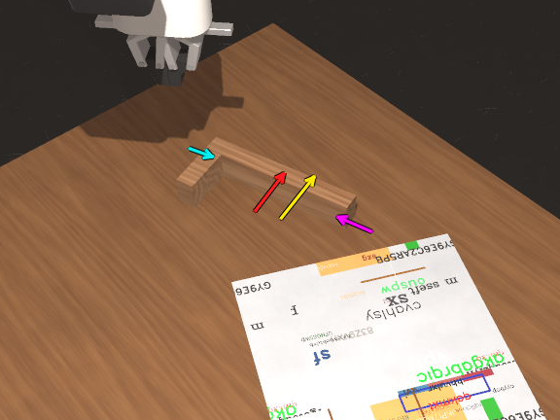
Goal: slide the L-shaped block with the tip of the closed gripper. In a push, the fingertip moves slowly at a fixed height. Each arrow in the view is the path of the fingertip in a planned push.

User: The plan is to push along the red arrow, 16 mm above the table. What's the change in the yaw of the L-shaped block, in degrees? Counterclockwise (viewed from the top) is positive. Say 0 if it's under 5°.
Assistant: 23
